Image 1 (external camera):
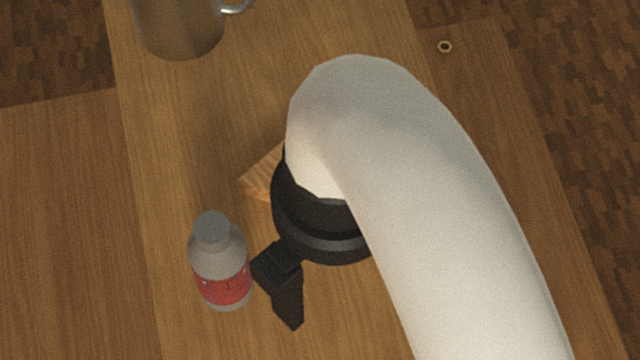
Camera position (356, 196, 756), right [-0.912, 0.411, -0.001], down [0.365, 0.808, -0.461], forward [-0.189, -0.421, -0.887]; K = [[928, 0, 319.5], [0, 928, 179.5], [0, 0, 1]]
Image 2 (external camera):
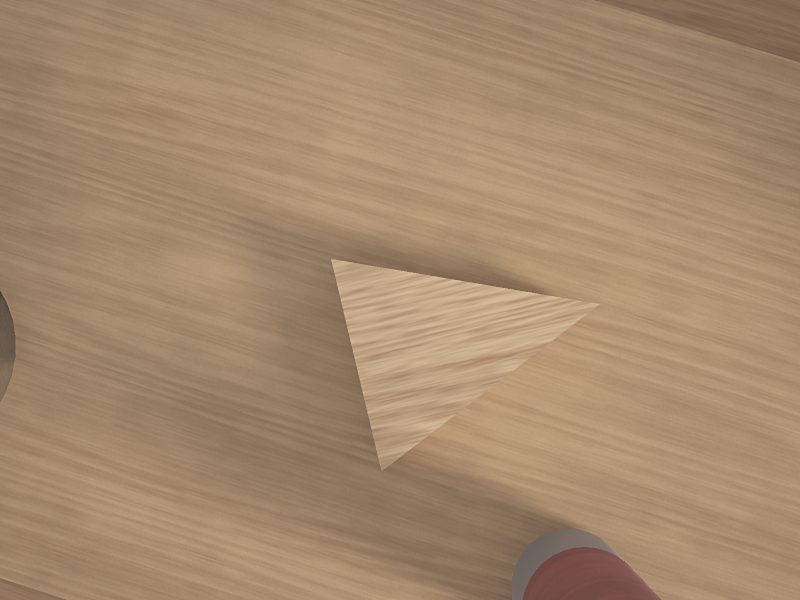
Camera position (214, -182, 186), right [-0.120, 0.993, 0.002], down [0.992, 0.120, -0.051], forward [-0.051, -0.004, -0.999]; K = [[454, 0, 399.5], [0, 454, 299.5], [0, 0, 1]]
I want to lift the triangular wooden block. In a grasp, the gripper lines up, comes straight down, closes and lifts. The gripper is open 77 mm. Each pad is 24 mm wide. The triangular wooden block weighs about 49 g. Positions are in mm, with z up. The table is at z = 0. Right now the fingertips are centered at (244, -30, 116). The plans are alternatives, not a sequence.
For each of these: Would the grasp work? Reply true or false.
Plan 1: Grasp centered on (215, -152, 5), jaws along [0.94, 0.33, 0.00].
true
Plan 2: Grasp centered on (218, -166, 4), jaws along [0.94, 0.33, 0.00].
true
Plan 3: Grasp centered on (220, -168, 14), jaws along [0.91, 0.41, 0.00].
true
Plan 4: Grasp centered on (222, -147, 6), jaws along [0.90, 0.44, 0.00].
true
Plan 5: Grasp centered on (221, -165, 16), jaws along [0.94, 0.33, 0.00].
true
